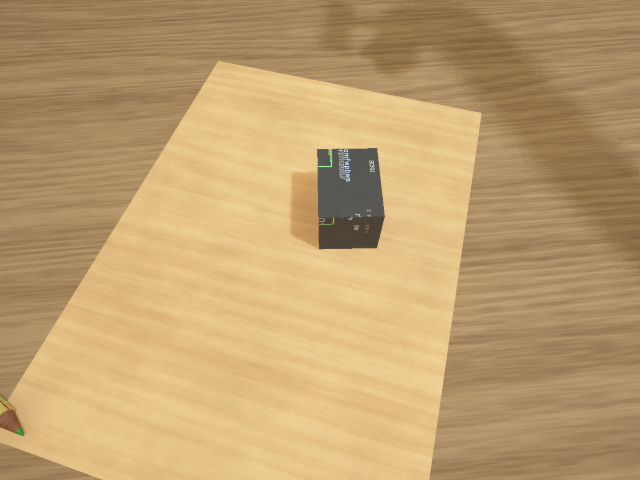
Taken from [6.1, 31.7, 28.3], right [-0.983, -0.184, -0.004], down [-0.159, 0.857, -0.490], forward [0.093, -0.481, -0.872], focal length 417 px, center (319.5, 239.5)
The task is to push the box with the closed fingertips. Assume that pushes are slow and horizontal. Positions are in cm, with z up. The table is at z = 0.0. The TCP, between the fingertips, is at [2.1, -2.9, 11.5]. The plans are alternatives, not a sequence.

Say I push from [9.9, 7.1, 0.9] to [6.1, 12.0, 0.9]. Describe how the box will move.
It slides, and turns clockwise by about 40° (seen from above).

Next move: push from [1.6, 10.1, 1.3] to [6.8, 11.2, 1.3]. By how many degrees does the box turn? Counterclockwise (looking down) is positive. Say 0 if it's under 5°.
21

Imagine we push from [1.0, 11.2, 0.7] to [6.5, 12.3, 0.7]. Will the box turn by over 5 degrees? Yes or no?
Yes

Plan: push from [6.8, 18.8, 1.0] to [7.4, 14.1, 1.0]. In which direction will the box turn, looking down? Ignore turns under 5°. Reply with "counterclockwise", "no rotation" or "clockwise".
no rotation

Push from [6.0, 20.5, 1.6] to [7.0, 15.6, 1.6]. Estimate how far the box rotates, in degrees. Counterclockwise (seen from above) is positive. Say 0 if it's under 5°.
0

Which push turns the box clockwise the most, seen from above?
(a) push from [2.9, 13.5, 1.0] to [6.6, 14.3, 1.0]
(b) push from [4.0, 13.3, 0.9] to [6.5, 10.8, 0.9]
(a)
